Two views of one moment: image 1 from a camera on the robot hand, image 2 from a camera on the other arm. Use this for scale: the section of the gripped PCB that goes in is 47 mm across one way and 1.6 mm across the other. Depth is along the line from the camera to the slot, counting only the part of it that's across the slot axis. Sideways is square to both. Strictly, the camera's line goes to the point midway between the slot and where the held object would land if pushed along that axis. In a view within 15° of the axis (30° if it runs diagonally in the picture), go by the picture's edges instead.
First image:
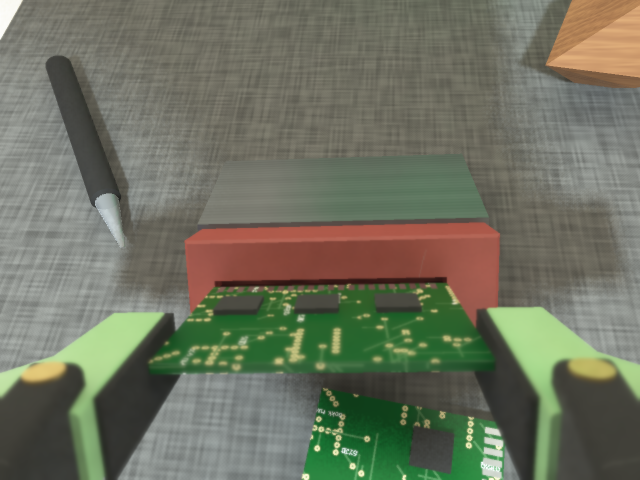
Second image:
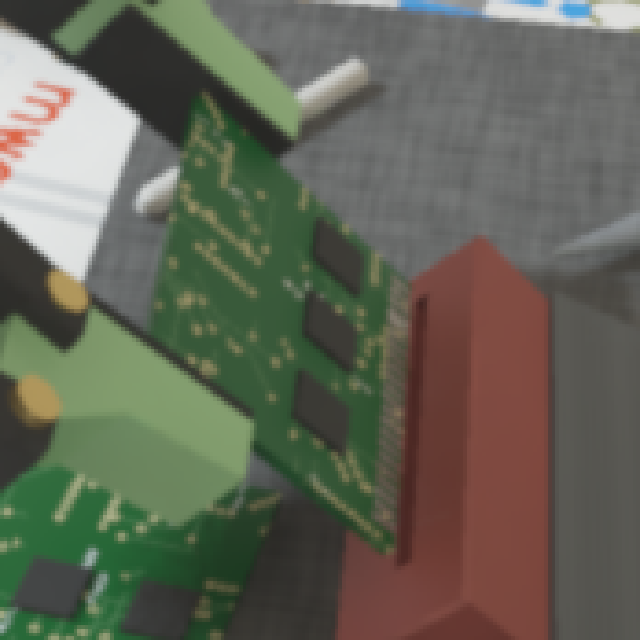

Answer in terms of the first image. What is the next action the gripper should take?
It's lined up and straight, so slide it straight in.
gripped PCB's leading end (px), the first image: (329, 288)
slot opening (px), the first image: (329, 284)
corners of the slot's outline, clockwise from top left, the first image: (214, 281), (447, 277), (447, 288), (215, 292)
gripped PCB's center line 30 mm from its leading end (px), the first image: (321, 344)
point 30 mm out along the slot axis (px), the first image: (320, 337)
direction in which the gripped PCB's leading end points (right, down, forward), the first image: [0.05, -0.19, 0.98]
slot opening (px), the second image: (412, 422)
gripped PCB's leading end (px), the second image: (399, 412)
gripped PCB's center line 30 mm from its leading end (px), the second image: (224, 262)
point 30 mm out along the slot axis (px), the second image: (240, 272)
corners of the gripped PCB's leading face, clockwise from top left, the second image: (403, 293), (412, 288), (395, 548), (385, 554)
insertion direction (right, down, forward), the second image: [0.64, 0.53, 0.56]
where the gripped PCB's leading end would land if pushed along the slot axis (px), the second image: (411, 423)
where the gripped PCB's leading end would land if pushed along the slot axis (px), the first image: (329, 285)
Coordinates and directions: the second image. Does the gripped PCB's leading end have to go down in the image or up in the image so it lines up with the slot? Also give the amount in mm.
up, 0.2 mm
